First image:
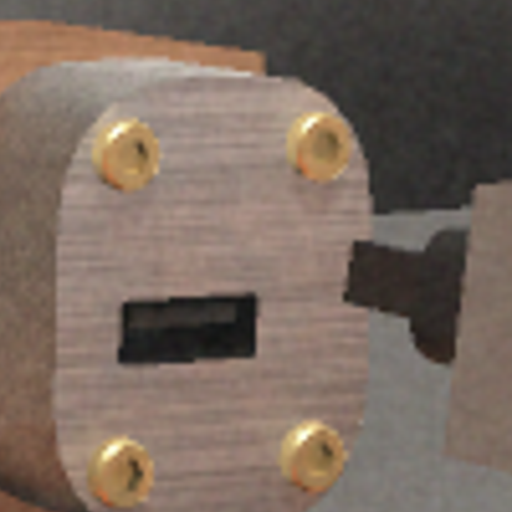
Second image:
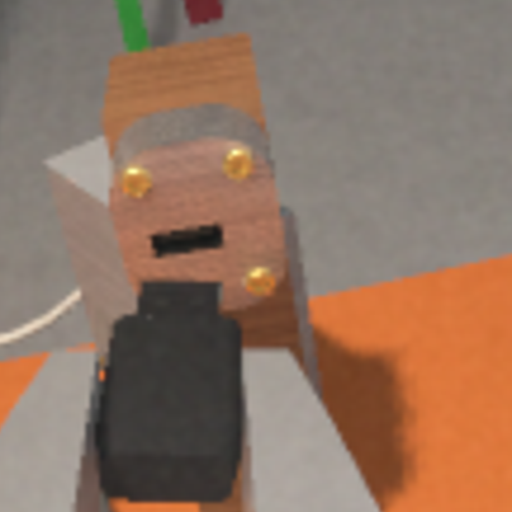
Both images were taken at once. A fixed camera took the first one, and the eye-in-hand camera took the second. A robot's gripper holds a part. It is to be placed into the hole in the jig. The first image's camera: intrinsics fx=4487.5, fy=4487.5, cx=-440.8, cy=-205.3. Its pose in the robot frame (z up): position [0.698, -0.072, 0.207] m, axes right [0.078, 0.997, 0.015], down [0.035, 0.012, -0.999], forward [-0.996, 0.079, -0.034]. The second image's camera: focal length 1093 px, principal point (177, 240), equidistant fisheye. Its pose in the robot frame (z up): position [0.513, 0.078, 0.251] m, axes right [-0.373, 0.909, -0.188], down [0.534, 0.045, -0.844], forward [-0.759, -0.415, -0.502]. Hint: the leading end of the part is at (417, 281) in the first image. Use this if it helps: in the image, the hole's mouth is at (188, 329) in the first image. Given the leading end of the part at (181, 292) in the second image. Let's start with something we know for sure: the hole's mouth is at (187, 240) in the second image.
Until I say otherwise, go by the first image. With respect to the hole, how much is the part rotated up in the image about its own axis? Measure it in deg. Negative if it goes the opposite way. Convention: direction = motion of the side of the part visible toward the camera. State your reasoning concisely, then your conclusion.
Across its leading end, its midline runs from (411, 313) to (422, 249)
Matched to the hole, that would run from (416, 314) to (417, 249)
So it's rolled about 10° up in the image
Answer: 10
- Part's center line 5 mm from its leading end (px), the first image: (459, 291)
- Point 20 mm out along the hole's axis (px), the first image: (351, 370)
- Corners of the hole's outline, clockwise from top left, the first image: (119, 301), (257, 292), (256, 357), (118, 367)
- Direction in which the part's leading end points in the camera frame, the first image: [-0.41, -0.04, 0.91]
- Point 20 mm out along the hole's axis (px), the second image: (188, 305)
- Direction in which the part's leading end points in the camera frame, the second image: [0.05, -0.52, 0.85]
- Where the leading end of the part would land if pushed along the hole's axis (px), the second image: (180, 205)
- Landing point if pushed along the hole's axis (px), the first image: (192, 233)
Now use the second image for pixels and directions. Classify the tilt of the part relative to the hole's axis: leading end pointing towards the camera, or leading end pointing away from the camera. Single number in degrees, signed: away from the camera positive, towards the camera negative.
0
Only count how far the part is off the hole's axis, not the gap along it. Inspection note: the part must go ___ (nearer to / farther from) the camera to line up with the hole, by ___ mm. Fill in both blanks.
Farther from, 7.1 mm
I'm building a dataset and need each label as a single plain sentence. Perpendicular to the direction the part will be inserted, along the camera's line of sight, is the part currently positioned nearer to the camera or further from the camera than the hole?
It is positioned nearer to the camera.
